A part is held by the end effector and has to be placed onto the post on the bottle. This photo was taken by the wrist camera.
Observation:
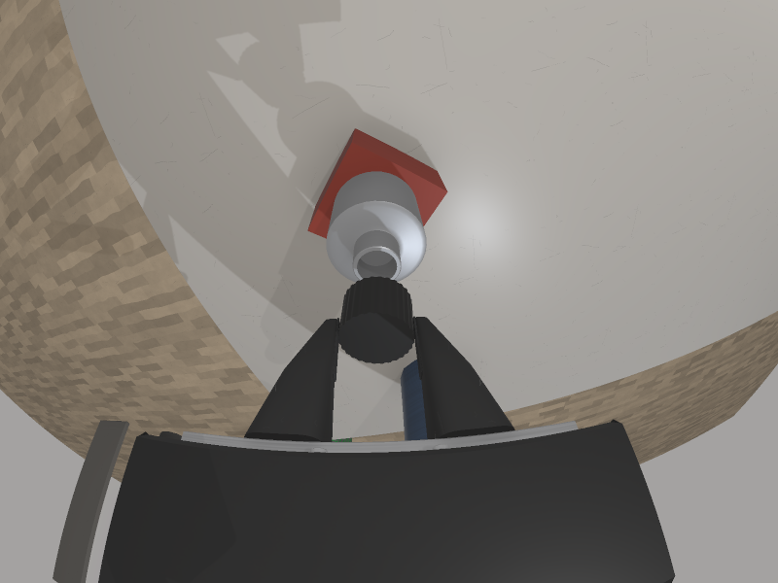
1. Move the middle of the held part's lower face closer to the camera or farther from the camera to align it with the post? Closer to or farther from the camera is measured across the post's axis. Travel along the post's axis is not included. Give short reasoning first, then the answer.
Leading end at (377, 303), post at (377, 267)
Gap along the axis ≈ 26.2 mm
Pushed straight on, it lands at (376, 270)
Its miss has a component of 2.7 px farther from the camera
Scale that way ≈ 1.56 px/mm
Offset = 2.7 / 1.56 = 1.7 mm
Answer: closer

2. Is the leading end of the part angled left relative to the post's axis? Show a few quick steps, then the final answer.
Leading end at (377, 303)
20 mm back along its center line: (376, 335)
If it were straight, that would be at (378, 335)
The difference has a component of 2.2 px left
At about 2.39 px/mm, that's 2.2 / 2.39 = 0.9 mm
Its tail end leans asin(0.9 / 20) = 3° that way, so its leading end points right
Answer: no
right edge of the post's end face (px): (400, 266)
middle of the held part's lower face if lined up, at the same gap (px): (377, 300)
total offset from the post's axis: 1.7 mm
